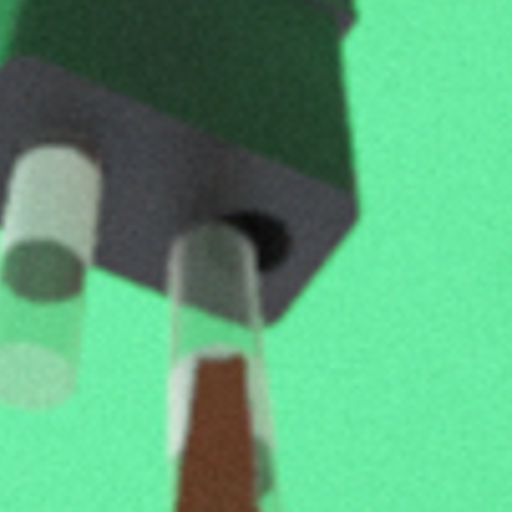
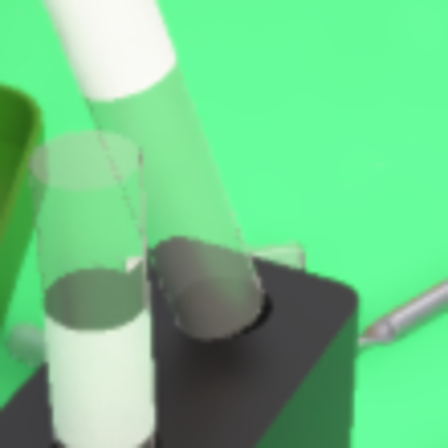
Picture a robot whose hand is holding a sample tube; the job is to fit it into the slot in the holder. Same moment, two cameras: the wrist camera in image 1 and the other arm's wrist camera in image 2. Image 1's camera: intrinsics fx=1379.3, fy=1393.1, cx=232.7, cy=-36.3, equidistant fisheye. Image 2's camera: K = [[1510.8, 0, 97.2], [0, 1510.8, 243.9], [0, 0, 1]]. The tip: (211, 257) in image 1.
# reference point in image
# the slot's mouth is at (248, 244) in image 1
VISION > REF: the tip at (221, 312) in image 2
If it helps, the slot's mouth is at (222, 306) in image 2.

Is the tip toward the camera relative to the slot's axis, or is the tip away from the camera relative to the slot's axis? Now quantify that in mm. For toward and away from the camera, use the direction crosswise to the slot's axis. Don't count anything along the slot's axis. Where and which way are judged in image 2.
Toward, 5 mm

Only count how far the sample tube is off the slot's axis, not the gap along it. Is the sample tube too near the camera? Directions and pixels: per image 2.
Yes

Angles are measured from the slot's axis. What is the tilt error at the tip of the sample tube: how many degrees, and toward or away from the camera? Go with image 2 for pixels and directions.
2° toward the camera

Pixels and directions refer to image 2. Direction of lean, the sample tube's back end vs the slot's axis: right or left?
Left

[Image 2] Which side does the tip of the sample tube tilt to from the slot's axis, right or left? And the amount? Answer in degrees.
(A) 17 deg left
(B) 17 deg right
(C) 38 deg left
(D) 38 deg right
B
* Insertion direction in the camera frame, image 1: [0.00, -0.51, 0.86]
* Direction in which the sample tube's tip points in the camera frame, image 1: [-0.04, -0.23, 0.97]
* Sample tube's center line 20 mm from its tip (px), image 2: (168, 177)
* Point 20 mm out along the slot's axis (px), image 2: (221, 170)
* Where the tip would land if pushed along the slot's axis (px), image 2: (221, 331)
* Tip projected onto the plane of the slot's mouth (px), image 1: (211, 242)

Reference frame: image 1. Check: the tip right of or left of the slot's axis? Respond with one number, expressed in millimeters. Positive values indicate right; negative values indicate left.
-5

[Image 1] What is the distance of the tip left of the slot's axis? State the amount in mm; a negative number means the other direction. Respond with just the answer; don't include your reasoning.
5
